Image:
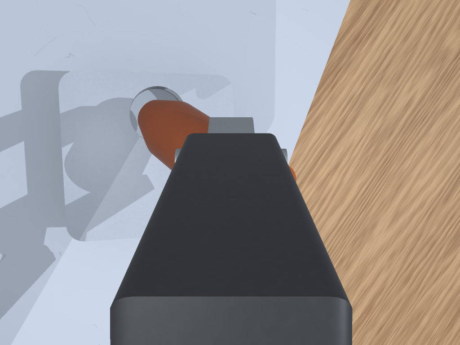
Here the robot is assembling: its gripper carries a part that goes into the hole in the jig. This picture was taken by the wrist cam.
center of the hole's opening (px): (158, 114)
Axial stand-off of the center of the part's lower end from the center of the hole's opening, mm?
Unclear from nearly end-on: probably 0 to 17 mm. A look from the side would help.
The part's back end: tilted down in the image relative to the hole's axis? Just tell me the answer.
yes
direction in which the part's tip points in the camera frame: [-0.63, -0.46, 0.62]
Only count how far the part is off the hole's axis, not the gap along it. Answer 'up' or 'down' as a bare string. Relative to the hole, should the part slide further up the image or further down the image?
up
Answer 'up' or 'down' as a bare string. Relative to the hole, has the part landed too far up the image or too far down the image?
down
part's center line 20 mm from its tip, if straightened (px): (157, 115)
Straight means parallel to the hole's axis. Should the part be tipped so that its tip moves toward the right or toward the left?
Its tip should move toward the right.
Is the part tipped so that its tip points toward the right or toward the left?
Its tip points toward the left.
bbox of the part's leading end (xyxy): [137, 99, 169, 133]
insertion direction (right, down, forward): [-0.25, -0.12, 0.96]
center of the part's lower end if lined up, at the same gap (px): (160, 114)
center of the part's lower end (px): (153, 116)
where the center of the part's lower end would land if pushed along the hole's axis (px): (152, 117)
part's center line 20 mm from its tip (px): (183, 138)
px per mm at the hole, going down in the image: 2.5
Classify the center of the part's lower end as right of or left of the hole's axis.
left
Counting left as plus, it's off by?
3 mm
